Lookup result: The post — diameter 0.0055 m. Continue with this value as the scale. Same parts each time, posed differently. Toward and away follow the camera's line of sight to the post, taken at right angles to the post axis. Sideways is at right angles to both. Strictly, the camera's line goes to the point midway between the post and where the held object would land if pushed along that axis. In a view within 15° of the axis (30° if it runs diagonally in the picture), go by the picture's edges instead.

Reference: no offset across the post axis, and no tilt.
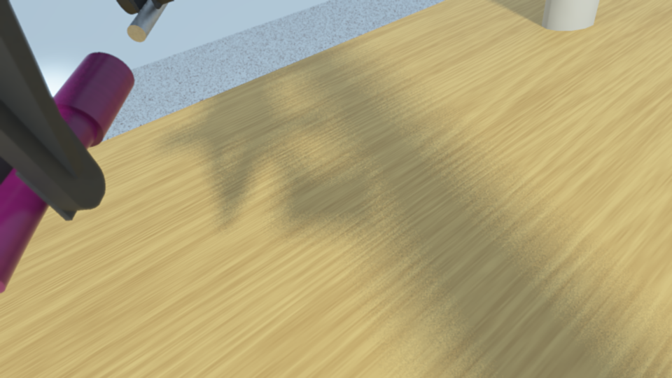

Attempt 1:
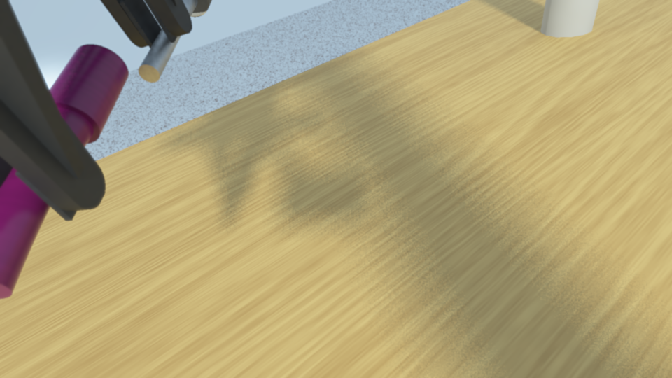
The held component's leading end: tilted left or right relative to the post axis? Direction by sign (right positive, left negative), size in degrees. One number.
-3

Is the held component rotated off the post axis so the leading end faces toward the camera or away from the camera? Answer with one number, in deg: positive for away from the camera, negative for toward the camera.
-2

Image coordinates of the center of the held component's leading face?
(102, 65)

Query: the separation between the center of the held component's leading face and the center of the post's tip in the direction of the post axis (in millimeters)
1.1

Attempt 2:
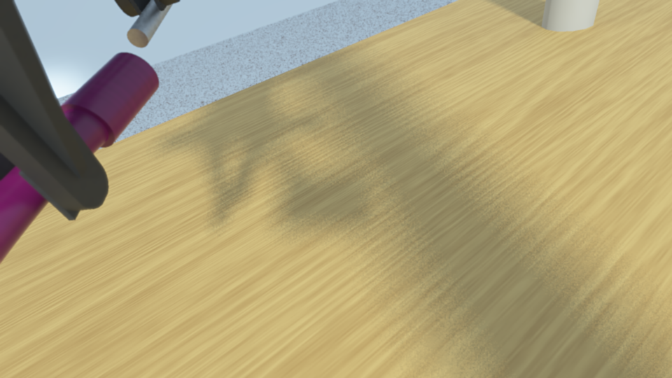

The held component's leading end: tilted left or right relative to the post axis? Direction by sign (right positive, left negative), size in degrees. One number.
7

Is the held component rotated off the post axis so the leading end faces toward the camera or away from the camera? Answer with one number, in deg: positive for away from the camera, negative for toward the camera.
-8

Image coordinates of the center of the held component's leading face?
(136, 73)

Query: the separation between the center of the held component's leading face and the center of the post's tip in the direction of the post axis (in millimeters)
10.1

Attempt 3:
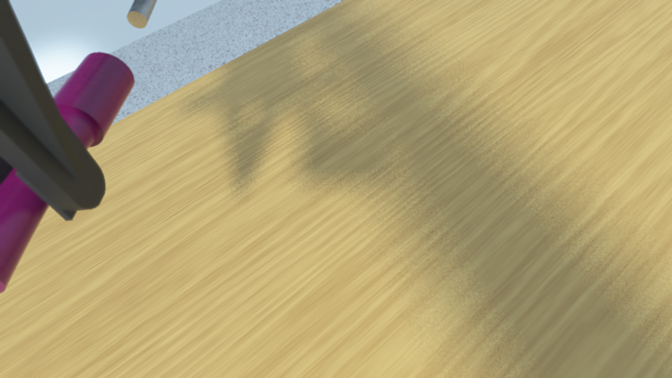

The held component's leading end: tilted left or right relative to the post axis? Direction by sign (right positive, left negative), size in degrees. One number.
5

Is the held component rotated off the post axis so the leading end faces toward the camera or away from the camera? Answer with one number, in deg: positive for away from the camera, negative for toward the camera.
4

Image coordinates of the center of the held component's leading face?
(109, 73)

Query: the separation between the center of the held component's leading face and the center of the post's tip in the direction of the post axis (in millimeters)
23.1

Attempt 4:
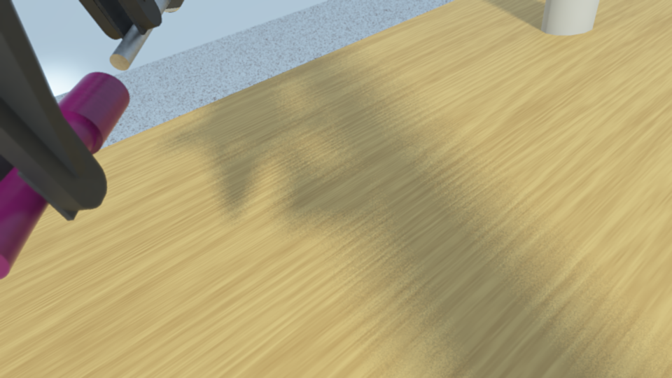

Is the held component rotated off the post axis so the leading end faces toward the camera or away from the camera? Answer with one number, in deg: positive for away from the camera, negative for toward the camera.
10

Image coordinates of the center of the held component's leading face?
(105, 93)

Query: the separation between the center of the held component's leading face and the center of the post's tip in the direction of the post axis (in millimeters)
13.4
